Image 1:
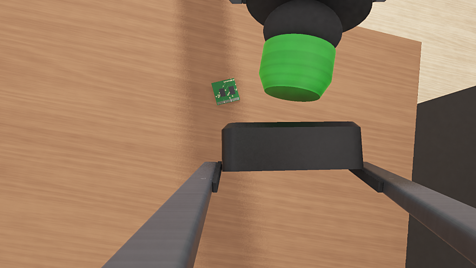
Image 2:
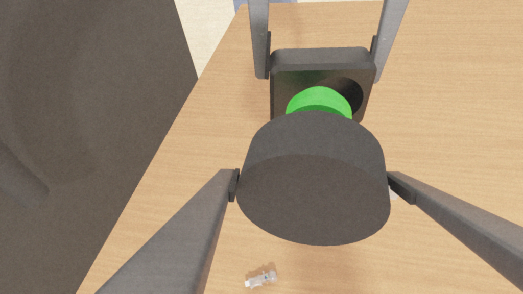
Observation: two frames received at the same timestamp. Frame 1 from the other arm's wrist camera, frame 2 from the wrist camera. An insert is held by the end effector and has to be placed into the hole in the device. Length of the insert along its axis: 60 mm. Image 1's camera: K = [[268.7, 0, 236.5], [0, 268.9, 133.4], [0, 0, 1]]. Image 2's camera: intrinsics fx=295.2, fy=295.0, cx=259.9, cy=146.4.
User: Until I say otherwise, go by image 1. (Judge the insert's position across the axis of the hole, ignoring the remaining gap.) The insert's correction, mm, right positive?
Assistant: -11.9 mm

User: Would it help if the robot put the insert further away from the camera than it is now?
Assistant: Yes

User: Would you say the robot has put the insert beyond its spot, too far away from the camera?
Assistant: No

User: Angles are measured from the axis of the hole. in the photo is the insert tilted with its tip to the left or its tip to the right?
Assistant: left

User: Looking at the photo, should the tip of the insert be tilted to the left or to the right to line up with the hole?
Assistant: To the right.

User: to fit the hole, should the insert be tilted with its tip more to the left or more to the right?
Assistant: right
